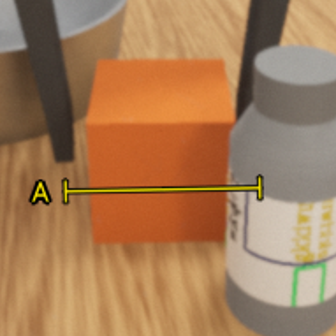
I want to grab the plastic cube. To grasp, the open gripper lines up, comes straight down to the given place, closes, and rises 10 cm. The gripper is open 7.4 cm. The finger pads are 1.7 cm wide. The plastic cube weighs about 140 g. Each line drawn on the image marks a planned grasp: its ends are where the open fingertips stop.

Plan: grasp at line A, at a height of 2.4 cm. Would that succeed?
Yes
